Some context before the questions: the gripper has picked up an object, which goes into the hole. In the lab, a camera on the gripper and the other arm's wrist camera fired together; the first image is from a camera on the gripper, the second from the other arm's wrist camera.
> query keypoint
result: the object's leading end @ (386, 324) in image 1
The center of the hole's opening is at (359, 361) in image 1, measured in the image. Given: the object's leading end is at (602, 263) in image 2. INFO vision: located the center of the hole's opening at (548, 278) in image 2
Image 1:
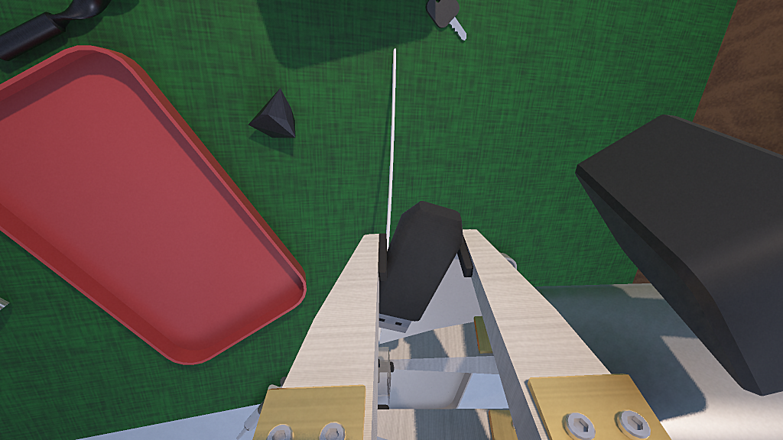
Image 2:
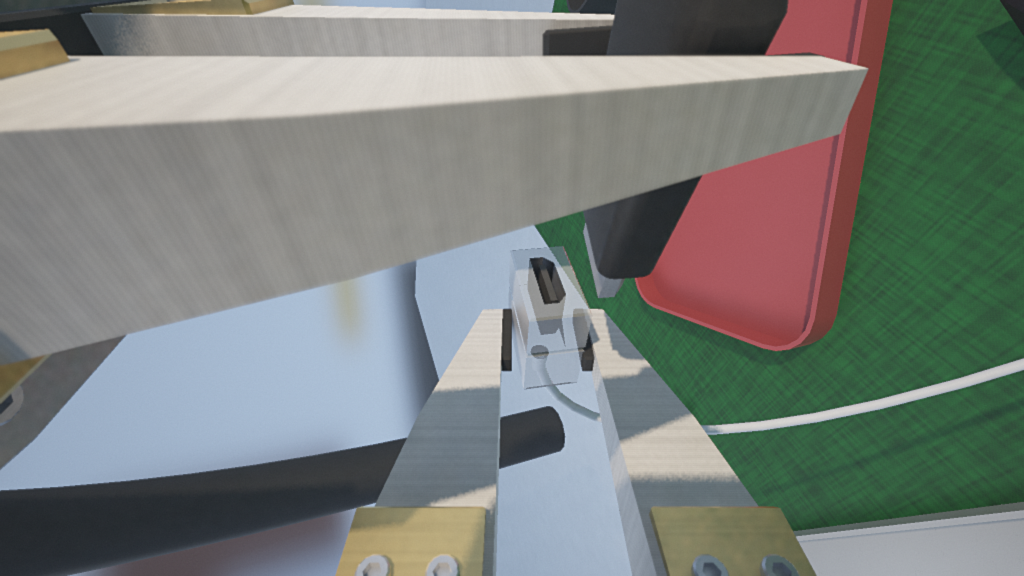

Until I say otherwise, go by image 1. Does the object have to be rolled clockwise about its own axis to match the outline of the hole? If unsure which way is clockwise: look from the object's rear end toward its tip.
no

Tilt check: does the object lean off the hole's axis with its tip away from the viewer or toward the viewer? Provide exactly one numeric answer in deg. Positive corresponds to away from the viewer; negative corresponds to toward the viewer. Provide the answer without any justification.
3.6

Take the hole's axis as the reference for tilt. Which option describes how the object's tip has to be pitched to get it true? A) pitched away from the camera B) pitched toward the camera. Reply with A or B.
B

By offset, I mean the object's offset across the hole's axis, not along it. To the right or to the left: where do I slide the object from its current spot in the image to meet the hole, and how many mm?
To the left, 9.5 mm

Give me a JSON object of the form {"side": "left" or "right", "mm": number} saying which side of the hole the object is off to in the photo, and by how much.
{"side": "right", "mm": 9.5}

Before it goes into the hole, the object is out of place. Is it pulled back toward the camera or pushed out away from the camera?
Pushed out

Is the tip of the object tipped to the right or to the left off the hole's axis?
left

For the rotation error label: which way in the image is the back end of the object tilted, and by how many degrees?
Right, 15.4°

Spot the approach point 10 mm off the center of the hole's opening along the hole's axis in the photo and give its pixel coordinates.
(359, 342)

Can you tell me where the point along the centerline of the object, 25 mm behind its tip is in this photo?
(409, 274)

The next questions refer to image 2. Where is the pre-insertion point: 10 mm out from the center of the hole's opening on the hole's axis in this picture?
(552, 239)

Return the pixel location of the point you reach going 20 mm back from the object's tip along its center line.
(630, 177)

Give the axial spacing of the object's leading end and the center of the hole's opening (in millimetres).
11.4 mm

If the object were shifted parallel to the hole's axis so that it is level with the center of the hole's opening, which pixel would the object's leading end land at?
(592, 309)

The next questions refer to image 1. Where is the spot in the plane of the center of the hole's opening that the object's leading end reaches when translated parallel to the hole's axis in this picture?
(385, 345)
